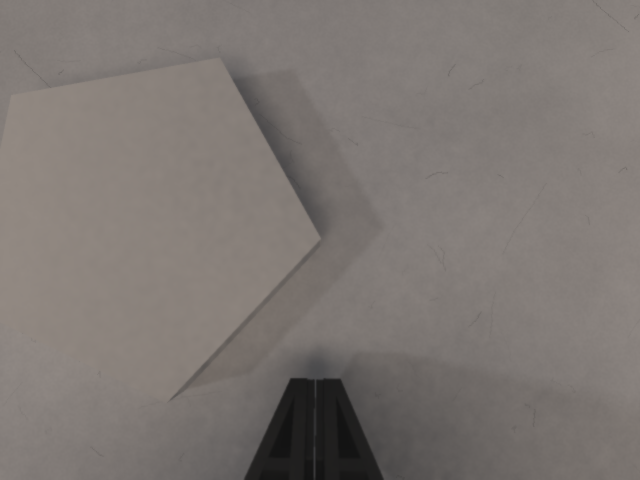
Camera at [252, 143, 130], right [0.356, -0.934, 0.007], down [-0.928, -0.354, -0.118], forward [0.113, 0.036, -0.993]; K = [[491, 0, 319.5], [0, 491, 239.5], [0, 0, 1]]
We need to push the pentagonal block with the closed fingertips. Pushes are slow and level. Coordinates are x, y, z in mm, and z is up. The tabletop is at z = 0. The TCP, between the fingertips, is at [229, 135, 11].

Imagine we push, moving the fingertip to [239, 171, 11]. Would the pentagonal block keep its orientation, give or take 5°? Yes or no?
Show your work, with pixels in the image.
The push goes from [315, 403] to [189, 307].
In the image, it goes mostly left.
The center of mass is at [149, 221]. Projected to the push's height, it's at [145, 220].
The push's line passes below the center of mass.
Pushing left, below the center of mass, turns it clockwise.
Answer: No
